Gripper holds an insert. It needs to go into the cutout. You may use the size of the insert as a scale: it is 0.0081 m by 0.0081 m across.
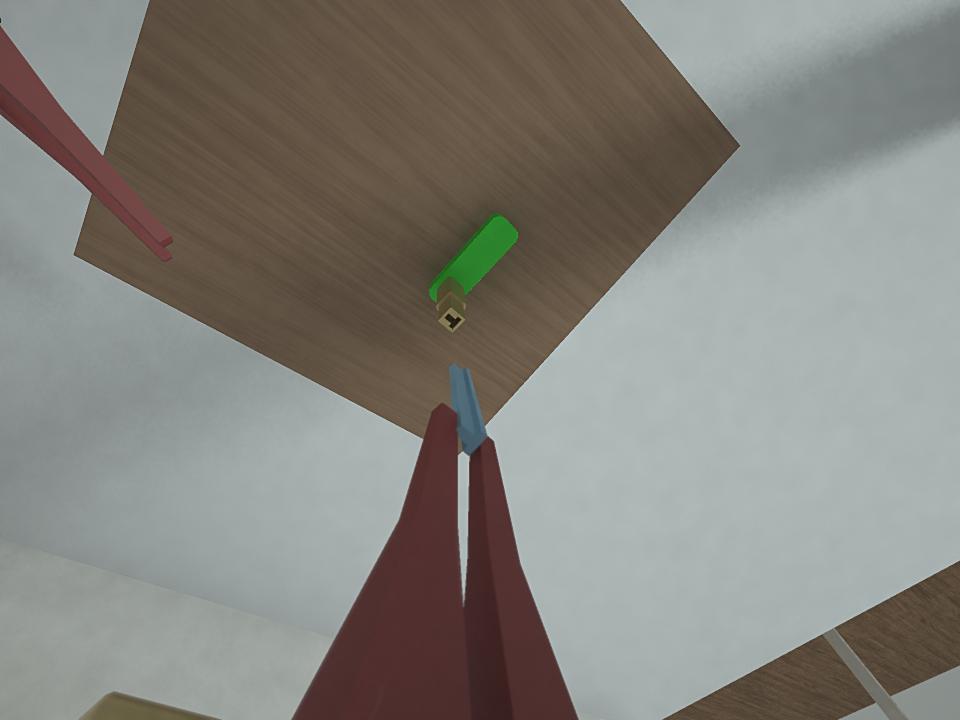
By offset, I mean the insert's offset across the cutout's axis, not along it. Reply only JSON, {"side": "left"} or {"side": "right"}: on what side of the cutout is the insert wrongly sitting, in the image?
{"side": "right"}

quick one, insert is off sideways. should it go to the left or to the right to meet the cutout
to the left

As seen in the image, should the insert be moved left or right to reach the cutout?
Left

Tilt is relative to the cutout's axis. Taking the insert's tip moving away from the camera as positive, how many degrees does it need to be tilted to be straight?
-15.1°
